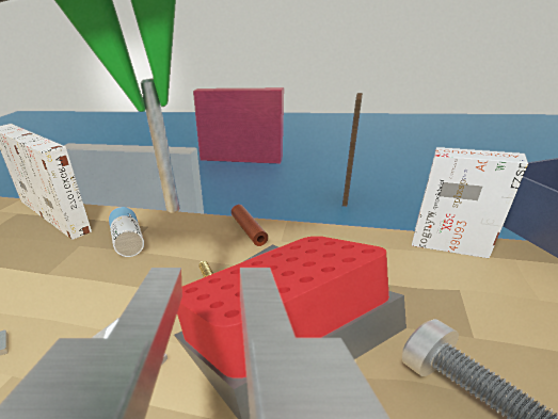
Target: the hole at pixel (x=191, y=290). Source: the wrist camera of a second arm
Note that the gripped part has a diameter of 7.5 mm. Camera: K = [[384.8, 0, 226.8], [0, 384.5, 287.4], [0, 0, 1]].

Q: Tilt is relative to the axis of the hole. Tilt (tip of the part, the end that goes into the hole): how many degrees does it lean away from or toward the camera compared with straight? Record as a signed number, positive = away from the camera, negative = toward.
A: 10°
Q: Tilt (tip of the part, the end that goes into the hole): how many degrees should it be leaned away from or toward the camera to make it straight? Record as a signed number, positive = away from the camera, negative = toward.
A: -10°
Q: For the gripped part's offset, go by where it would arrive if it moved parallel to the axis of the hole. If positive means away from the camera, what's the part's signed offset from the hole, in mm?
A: -7 mm
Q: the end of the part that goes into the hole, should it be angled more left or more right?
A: right
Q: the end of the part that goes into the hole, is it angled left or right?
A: left
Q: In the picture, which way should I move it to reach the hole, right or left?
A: left
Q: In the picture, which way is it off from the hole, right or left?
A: right
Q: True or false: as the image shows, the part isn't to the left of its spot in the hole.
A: True
